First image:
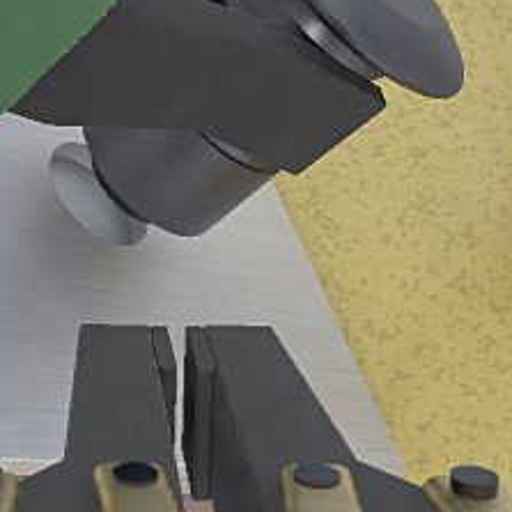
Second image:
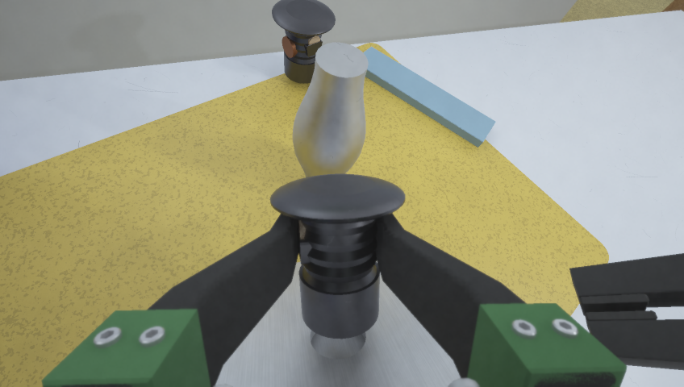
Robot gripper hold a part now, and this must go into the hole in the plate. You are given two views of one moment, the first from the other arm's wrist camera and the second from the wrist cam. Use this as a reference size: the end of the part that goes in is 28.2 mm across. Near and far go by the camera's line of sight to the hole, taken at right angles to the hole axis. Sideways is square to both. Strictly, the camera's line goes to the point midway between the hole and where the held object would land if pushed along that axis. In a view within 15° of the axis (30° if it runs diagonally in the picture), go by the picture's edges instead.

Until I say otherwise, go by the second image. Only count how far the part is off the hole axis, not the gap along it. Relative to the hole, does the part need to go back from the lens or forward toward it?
Forward toward the lens, 2.5 mm.
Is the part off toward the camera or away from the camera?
away from the camera
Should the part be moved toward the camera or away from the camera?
toward the camera
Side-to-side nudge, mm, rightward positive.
-1.4 mm
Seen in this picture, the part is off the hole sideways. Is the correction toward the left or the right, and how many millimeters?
Toward the left, 1.4 mm
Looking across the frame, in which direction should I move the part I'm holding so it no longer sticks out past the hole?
To the left.
